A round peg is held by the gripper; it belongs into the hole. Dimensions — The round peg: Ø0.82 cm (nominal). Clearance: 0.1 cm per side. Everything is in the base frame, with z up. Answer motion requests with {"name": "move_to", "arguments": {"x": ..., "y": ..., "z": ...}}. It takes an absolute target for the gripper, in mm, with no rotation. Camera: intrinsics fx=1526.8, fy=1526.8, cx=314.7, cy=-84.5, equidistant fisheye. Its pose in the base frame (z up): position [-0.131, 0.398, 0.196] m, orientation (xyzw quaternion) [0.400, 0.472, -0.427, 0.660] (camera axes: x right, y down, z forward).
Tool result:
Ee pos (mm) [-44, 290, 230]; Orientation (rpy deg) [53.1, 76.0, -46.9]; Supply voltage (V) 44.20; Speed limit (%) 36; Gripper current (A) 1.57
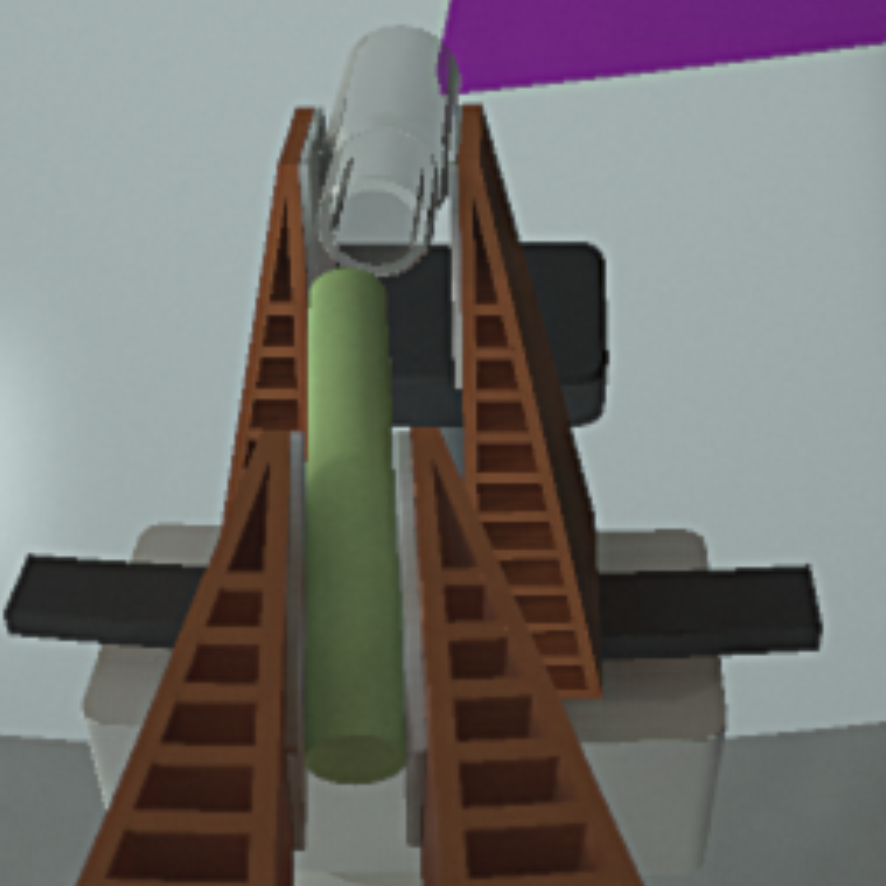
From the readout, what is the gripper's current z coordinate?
230

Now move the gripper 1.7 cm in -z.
{"name": "move_to", "arguments": {"x": -44, "y": 290, "z": 213}}

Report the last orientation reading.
[53.1, 76.0, -46.9]

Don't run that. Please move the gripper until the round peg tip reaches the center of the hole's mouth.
{"name": "move_to", "arguments": {"x": -42, "y": 271, "z": 230}}
